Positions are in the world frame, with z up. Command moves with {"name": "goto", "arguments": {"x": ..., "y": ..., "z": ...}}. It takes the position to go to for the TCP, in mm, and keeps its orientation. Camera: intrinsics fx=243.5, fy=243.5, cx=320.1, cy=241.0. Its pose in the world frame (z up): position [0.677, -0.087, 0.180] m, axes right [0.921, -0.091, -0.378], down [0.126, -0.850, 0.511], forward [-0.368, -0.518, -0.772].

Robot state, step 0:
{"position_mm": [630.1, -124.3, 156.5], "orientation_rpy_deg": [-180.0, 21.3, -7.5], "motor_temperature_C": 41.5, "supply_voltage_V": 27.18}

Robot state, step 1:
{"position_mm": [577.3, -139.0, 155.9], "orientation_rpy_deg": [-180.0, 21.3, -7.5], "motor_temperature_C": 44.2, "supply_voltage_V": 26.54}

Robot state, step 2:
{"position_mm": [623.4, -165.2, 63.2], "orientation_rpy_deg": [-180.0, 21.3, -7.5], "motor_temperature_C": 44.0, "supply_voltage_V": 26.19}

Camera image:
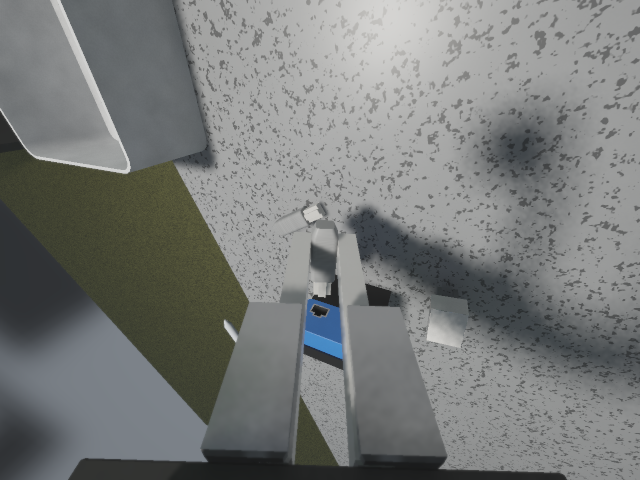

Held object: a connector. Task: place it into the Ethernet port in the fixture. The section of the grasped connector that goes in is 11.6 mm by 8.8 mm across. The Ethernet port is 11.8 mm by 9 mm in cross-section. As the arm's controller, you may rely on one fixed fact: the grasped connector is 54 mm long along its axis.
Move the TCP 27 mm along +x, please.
{"name": "goto", "arguments": {"x": 650.4, "y": -165.2, "z": 63.2}}
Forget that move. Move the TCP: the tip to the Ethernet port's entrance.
{"name": "goto", "arguments": {"x": 617.0, "y": -191.2, "z": 58.1}}
